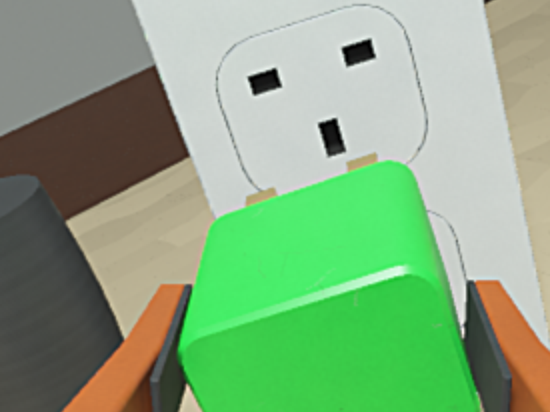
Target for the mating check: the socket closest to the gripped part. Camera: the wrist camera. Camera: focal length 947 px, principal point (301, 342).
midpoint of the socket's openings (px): (323, 107)
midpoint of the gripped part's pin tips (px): (328, 221)
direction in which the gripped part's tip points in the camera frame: [0.02, -0.51, 0.86]
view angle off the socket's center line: 16 degrees
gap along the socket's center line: 28.9 mm
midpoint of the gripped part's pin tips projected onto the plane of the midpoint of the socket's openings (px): (323, 174)
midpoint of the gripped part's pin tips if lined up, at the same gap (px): (327, 148)
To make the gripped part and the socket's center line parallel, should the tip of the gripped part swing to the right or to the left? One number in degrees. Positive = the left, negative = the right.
+2
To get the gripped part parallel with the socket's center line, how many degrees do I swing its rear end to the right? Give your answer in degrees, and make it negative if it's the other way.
+2
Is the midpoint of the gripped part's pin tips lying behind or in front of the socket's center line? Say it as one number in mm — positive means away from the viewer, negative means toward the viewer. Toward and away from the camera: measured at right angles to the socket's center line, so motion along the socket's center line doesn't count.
+16.0
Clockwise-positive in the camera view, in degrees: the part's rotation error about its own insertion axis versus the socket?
-3°
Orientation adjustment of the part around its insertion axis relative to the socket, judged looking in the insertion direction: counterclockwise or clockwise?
clockwise
